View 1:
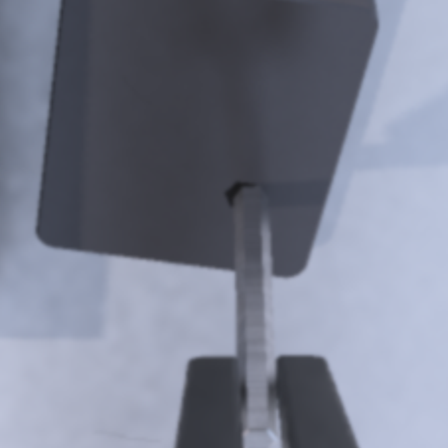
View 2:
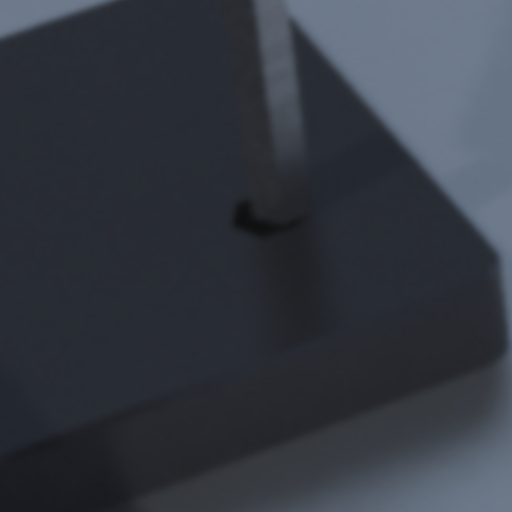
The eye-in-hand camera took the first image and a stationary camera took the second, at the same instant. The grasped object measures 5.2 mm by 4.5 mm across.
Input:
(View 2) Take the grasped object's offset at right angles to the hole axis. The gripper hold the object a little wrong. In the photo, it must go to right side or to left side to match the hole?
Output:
Left side

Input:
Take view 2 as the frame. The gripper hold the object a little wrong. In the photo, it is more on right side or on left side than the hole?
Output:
Right side

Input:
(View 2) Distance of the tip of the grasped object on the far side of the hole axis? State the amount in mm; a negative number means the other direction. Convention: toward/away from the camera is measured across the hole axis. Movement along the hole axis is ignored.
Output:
0

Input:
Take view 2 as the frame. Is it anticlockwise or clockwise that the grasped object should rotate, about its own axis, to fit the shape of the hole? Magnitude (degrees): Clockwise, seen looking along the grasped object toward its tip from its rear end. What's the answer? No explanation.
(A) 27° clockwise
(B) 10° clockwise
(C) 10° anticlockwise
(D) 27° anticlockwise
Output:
B
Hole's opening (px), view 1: (242, 195)
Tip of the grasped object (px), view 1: (251, 197)
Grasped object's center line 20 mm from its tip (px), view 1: (253, 289)
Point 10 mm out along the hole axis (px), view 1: (243, 239)
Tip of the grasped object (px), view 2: (282, 206)
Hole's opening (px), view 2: (267, 214)
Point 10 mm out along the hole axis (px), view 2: (251, 104)
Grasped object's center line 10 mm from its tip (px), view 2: (267, 97)
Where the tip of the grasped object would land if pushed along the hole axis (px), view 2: (282, 208)
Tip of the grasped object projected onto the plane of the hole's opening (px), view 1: (251, 196)
